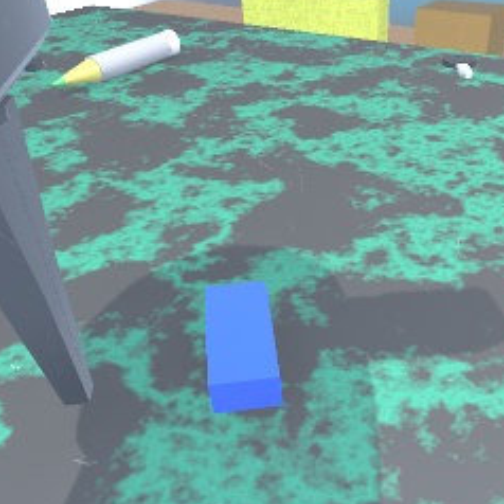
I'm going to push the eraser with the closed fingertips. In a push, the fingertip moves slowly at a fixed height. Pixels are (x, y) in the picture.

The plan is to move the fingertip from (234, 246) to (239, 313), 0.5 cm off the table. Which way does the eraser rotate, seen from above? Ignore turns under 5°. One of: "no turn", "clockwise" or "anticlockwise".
no turn
